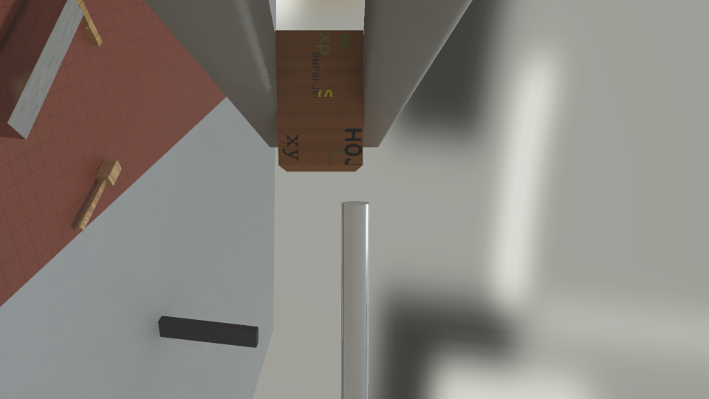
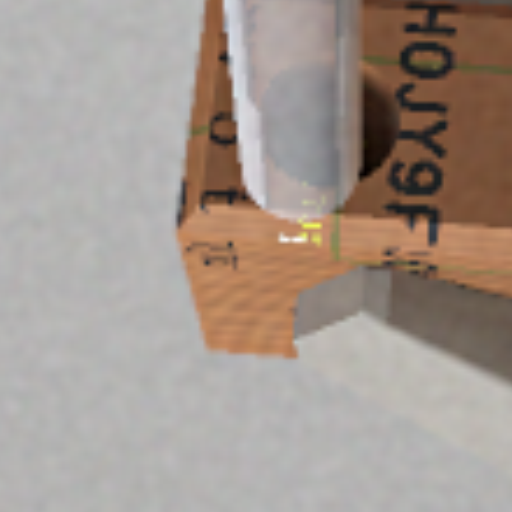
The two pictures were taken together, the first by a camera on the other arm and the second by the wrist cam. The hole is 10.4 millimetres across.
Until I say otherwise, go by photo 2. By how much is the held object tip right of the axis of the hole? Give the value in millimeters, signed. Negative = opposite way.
-2.4

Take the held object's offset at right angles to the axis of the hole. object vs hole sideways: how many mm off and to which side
2.4 mm, left

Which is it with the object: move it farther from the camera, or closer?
Move it farther from the camera, 7.3 mm.

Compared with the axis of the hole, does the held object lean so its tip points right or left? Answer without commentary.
left

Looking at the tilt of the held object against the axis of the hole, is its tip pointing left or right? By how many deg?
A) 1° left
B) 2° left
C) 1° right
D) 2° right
B
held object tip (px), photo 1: [355, 203]
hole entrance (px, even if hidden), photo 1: [328, 164]
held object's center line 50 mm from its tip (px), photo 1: [354, 366]
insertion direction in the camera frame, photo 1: [0.00, -0.99, -0.17]
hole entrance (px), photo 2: [329, 120]
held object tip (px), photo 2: [300, 165]
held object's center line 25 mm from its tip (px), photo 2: [293, 24]
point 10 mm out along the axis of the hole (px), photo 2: [323, 69]
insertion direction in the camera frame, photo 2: [-0.01, 0.40, 0.92]
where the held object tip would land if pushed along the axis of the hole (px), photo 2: [307, 218]
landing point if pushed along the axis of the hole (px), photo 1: [355, 163]

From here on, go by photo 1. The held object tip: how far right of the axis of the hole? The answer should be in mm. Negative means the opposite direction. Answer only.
7.6

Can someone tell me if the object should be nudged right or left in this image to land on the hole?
It should be nudged left.

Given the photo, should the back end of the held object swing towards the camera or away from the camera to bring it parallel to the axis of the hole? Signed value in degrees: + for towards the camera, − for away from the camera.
-2

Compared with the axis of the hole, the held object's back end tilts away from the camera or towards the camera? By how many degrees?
towards, 2°
